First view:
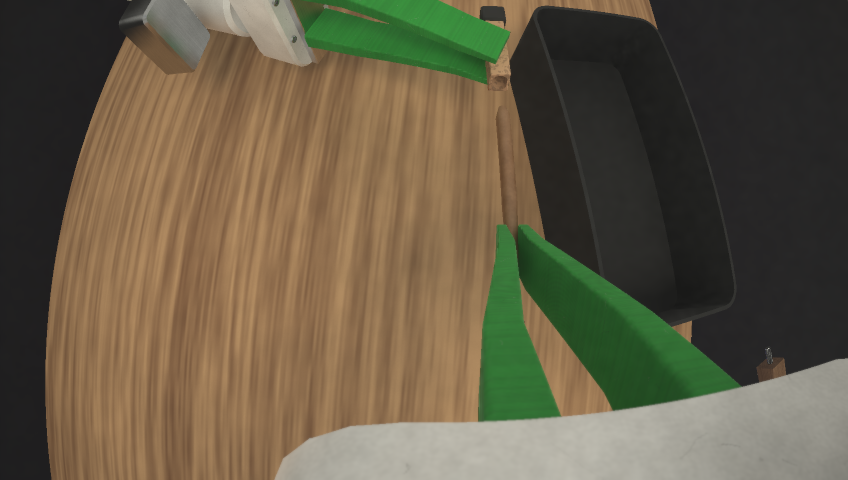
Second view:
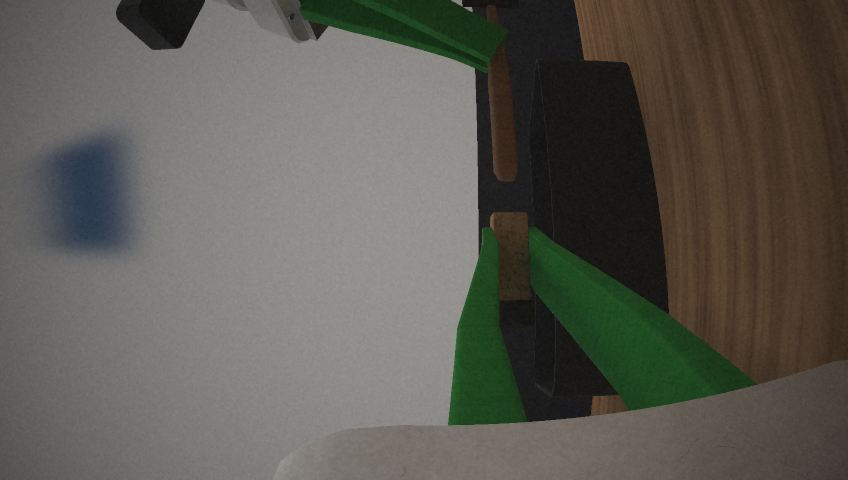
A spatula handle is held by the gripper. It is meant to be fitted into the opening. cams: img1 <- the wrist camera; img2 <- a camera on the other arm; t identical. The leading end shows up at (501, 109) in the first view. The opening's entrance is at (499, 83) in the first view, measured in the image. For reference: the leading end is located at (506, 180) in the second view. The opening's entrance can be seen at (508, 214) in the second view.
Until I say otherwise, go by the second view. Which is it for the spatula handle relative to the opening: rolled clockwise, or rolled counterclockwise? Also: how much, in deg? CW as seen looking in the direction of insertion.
0 deg
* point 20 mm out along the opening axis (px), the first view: (502, 117)
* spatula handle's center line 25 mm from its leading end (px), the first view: (506, 156)
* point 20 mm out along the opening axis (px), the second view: (505, 169)
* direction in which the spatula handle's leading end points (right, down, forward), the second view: [0.01, 0.99, -0.15]
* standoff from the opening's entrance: 15 mm
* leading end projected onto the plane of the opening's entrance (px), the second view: (508, 214)
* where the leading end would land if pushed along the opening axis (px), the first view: (499, 83)
